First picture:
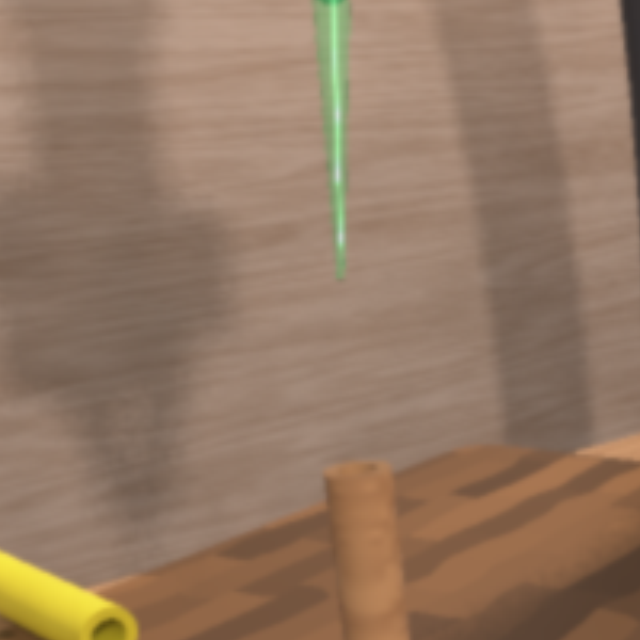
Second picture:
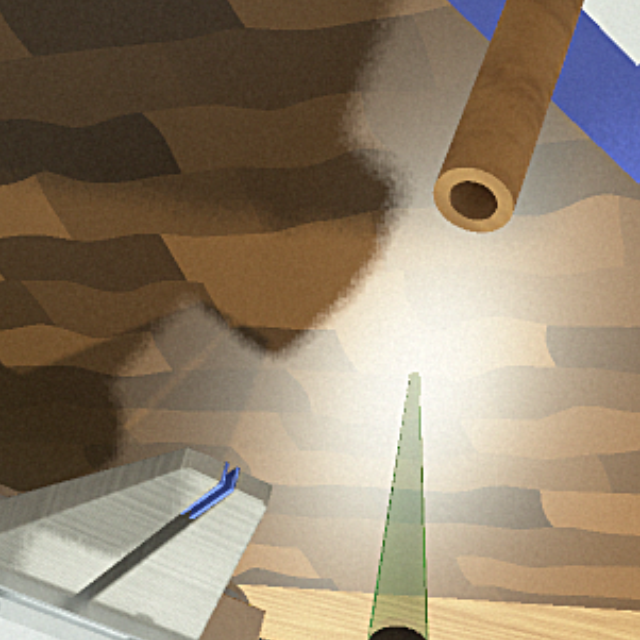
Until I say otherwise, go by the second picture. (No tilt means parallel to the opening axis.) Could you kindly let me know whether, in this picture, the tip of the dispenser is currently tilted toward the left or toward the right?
The tip is tilted toward the left.
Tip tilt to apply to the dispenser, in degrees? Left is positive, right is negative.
-9°
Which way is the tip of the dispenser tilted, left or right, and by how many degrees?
Left, 9 degrees
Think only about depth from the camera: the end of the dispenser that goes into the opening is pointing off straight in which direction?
Away from the camera
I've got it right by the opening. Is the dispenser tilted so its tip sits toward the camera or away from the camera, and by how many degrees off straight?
Tip away from the camera, 18°
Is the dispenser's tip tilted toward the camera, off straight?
No.
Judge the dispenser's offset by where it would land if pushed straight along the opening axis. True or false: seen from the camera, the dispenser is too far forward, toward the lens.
False
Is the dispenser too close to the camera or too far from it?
Too far
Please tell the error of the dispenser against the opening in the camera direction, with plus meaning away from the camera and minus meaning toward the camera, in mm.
+1 mm
